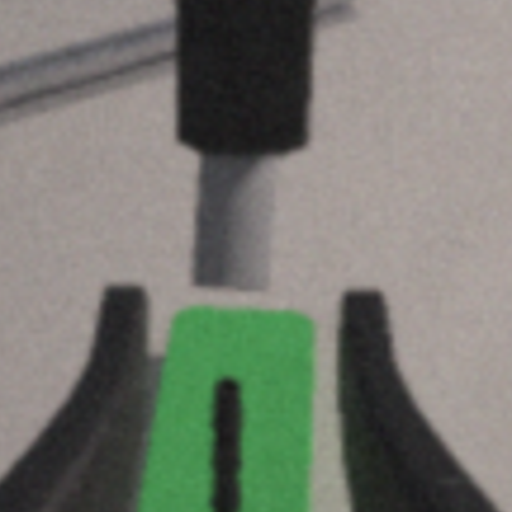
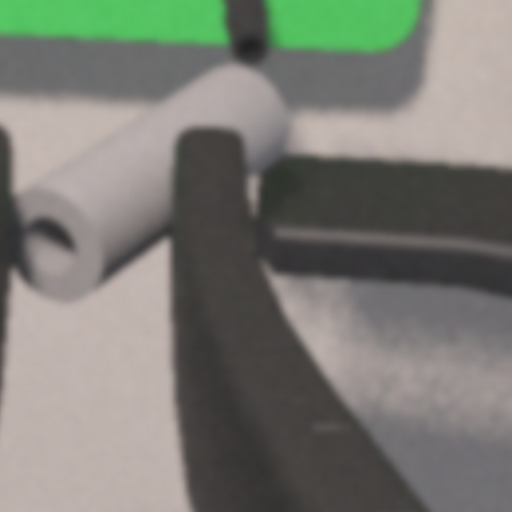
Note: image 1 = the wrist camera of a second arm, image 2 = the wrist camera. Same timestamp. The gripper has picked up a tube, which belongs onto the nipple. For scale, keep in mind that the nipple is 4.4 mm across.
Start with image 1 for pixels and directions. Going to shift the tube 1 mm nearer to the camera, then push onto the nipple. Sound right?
No. Tilt the tube's back end 2° to the left and 34° nearer to the camera, pivoting on its leading end. Then make that move, and push it straight on.
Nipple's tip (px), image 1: (227, 384)
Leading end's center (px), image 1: (230, 289)
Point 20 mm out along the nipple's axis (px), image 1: (230, 248)
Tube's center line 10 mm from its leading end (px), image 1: (235, 204)
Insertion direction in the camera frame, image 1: [-0.02, 0.80, 0.60]
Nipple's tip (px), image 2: (250, 48)
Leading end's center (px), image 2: (242, 116)
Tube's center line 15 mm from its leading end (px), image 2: (144, 182)
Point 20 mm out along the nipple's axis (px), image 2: (263, 154)
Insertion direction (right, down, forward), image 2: [0.00, -0.50, 0.87]
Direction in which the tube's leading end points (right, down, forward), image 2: [0.56, -0.38, 0.74]
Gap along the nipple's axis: 13 mm
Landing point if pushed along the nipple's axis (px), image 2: (234, 48)
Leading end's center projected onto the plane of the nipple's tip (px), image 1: (228, 377)
